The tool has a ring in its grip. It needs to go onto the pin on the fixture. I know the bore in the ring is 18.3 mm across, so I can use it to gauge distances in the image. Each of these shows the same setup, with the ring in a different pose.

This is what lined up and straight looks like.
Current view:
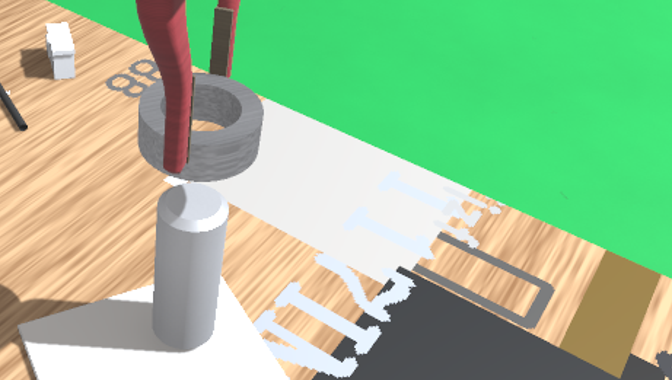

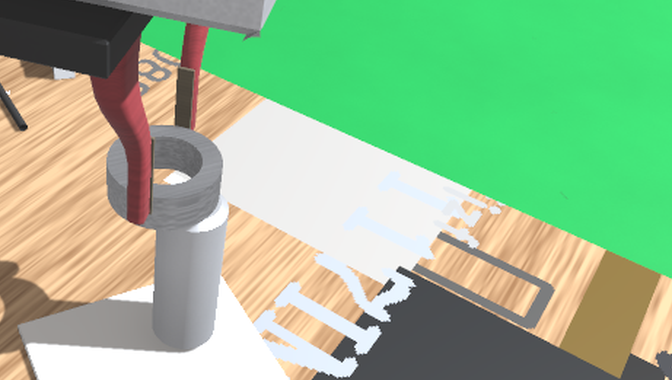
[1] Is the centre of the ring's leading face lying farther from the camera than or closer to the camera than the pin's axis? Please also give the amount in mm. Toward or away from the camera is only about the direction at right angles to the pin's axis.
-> 2.4 mm farther
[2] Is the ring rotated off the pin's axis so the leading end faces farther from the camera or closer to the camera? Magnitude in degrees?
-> 0°
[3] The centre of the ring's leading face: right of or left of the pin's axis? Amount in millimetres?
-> 7.6 mm left
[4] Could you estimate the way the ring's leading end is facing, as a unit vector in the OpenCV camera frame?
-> [-0.04, 0.77, 0.64]

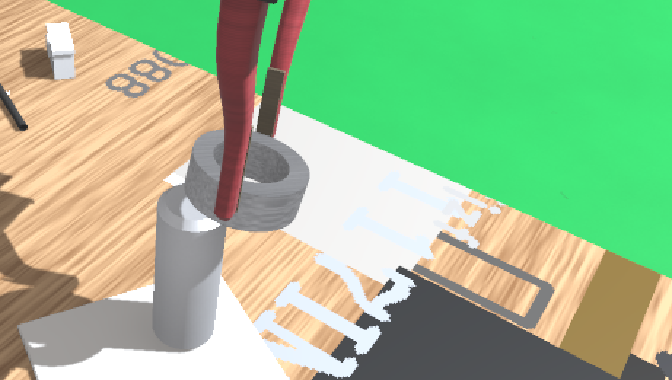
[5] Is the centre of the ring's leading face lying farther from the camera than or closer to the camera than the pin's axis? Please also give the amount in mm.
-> 1.5 mm closer
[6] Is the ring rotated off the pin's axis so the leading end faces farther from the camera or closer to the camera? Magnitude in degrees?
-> 7° closer
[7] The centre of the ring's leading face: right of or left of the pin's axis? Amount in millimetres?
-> 11.3 mm right
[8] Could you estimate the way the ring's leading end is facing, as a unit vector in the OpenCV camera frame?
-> [-0.19, 0.82, 0.54]

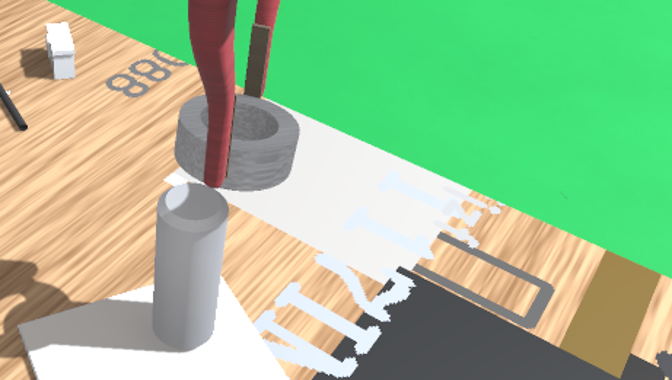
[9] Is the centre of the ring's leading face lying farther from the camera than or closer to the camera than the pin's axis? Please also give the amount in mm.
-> 1.8 mm farther
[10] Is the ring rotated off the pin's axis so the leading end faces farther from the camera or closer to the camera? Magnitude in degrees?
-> 8° closer
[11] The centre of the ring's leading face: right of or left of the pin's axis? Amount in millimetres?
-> 8.4 mm right
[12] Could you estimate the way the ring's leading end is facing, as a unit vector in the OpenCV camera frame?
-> [-0.11, 0.84, 0.53]

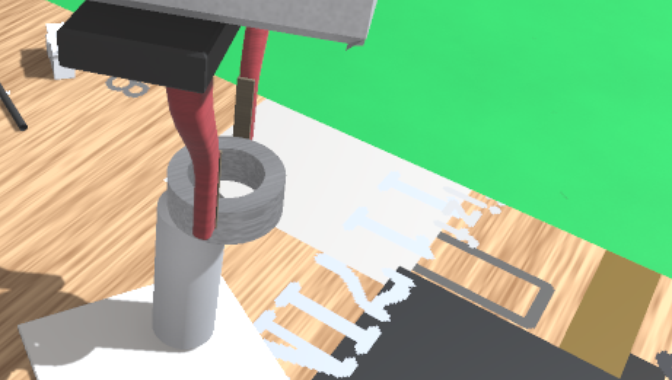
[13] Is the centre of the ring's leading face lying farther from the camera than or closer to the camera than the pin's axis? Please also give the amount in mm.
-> 1.4 mm closer
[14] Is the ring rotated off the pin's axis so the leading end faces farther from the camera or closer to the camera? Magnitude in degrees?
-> 0°
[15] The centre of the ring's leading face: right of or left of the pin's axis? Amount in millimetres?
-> 7.8 mm right
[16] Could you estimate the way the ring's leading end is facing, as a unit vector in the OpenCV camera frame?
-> [0.03, 0.77, 0.64]

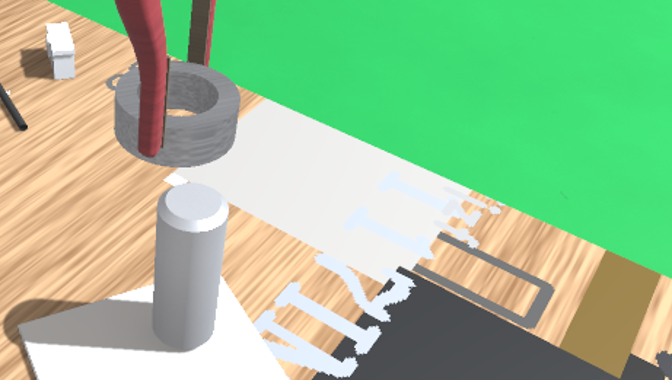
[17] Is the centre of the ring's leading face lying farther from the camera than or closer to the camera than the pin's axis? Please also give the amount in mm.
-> 0.9 mm farther
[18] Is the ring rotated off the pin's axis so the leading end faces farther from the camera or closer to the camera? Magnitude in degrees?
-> 2° closer
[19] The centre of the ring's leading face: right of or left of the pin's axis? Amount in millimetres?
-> 5.6 mm left
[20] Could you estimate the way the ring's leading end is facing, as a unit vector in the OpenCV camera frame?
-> [-0.06, 0.78, 0.62]

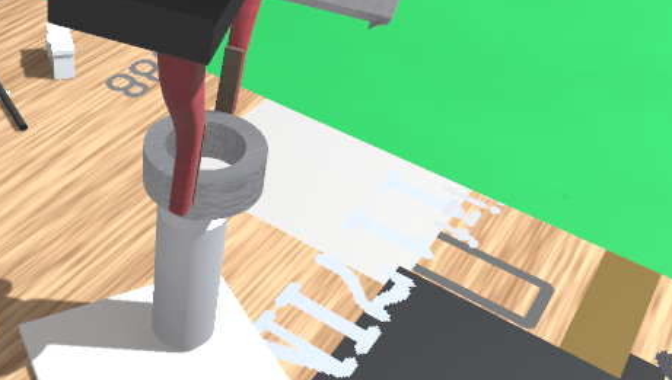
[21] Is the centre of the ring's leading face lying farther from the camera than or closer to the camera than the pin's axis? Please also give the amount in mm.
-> 5.2 mm closer
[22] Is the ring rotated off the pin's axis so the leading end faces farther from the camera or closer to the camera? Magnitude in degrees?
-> 1° closer
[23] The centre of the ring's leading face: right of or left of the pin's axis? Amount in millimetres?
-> 1.9 mm right
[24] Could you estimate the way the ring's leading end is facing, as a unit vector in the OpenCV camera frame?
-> [-0.02, 0.79, 0.62]

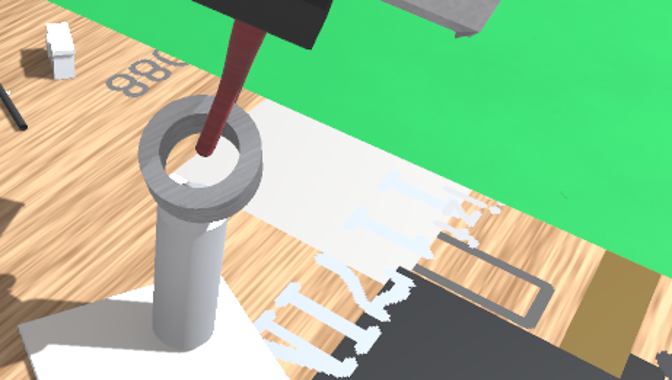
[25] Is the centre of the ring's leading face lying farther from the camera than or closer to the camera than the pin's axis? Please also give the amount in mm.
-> 0.4 mm closer
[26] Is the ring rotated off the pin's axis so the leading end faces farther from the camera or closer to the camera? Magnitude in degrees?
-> 29° farther
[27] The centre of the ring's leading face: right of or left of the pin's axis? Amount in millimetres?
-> 1.8 mm right
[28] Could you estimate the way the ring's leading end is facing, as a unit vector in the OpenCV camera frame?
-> [0.14, 0.38, 0.92]
